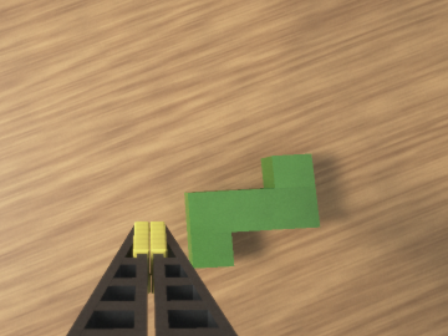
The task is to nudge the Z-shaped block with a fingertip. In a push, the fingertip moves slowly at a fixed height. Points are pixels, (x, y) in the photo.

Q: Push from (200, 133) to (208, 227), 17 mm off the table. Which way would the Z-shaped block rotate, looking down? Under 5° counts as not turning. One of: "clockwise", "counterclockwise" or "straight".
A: counterclockwise
